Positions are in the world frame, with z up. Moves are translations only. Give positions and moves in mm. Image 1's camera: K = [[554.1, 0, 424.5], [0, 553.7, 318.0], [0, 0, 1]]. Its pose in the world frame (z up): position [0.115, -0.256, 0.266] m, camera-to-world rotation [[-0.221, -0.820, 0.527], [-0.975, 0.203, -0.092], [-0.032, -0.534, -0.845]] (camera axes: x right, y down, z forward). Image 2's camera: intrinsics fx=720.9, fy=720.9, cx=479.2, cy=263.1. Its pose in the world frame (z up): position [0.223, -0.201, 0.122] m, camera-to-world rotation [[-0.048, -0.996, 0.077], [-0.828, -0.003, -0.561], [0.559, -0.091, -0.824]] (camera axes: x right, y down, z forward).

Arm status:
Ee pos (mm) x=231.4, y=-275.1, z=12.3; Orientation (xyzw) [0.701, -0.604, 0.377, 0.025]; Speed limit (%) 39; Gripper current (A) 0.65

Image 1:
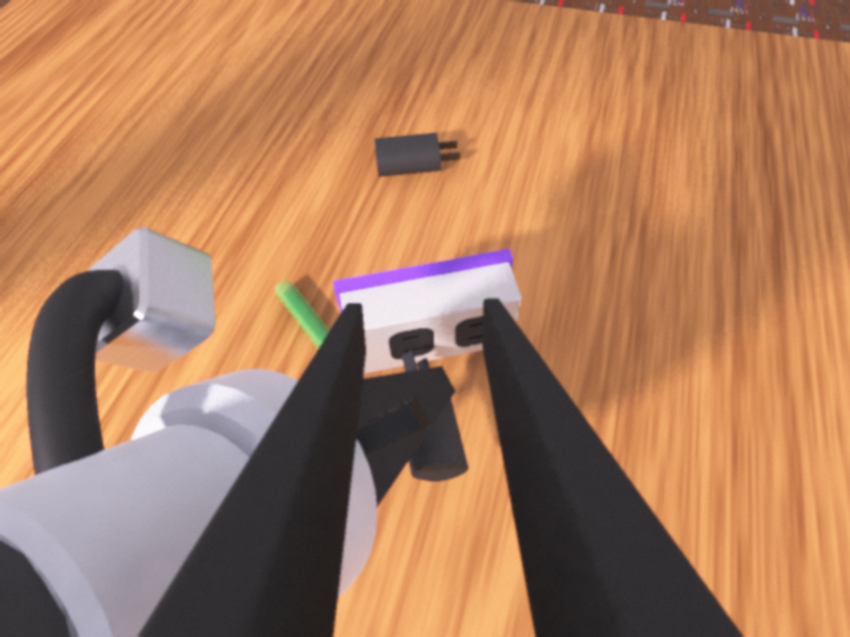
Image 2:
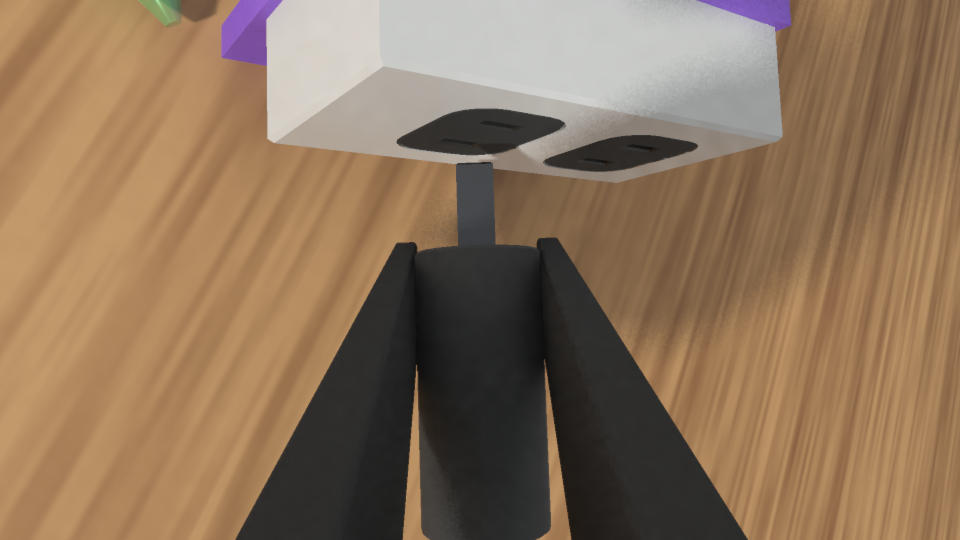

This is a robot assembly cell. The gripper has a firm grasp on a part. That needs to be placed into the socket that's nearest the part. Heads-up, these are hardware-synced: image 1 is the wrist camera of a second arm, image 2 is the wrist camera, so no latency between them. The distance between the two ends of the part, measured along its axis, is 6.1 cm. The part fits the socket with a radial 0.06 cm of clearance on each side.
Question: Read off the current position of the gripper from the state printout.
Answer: x=231.4, y=-275.1, z=12.3
